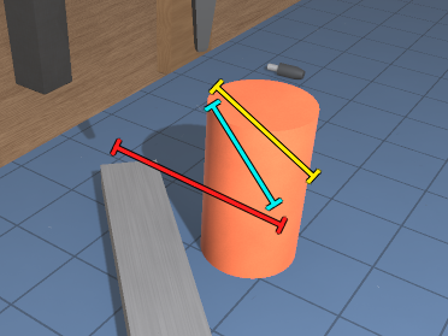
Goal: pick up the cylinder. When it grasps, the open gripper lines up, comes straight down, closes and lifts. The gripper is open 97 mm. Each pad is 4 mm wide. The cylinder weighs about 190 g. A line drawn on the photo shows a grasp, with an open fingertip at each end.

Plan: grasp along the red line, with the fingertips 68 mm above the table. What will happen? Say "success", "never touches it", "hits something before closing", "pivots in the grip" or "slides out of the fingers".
never touches it
